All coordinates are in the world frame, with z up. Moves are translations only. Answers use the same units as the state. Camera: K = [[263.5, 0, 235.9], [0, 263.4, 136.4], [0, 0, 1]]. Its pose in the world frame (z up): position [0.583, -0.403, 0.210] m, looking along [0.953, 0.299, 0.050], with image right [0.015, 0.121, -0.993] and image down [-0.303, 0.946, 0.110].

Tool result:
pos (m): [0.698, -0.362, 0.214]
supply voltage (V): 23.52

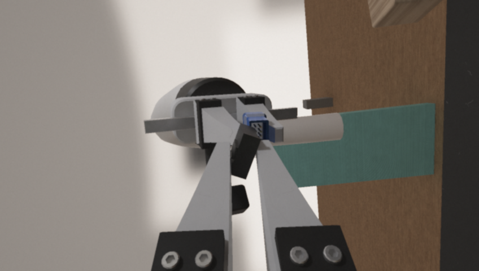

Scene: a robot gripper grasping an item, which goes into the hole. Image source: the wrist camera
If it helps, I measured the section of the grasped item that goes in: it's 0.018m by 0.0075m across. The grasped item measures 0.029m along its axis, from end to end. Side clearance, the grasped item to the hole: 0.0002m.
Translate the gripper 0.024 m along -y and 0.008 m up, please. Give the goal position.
[0.698, -0.386, 0.222]

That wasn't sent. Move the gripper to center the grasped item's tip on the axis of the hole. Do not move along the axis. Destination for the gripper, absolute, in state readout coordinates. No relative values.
[0.699, -0.361, 0.204]
